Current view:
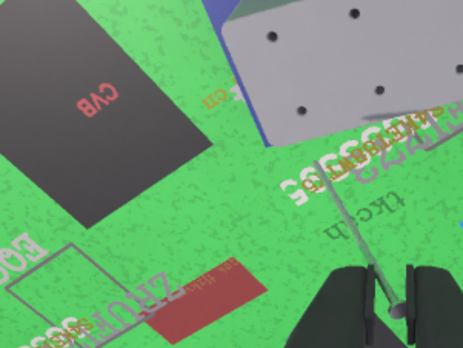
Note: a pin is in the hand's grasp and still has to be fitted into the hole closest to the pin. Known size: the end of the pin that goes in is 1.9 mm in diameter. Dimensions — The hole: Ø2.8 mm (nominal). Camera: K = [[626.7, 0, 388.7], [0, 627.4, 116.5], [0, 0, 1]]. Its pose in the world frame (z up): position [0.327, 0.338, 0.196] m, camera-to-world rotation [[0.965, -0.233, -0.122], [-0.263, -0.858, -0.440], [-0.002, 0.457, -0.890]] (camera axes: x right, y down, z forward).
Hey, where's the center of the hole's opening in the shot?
x=302, y=111
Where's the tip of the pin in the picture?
x=313, y=159
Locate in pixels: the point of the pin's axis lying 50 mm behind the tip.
x=378, y=274
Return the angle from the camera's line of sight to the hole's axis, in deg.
27.8°
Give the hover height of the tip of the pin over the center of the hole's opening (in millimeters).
21 mm
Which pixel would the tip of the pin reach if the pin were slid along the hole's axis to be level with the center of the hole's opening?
x=321, y=124
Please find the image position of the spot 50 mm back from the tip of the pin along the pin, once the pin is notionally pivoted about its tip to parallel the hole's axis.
x=286, y=287
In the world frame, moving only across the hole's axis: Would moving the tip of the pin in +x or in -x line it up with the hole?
-x
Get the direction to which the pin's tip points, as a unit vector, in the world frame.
[-0.36, 0.09, -0.93]
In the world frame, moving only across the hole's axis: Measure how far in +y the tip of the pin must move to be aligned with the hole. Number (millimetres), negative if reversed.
6
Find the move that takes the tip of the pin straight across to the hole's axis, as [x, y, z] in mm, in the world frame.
[-4.1, 5.8, 0.0]
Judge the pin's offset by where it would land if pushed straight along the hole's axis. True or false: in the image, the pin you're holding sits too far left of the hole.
False
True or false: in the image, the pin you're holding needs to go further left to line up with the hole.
True
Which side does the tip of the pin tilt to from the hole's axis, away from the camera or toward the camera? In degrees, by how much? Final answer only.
away, 6.5°
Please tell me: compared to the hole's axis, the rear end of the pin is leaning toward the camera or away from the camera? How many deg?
toward, 6.5°
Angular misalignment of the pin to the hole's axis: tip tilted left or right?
left
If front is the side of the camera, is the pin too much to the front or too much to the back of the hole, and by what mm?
Too much to the back, 3 mm.
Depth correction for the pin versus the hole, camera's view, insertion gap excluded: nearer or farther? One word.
nearer
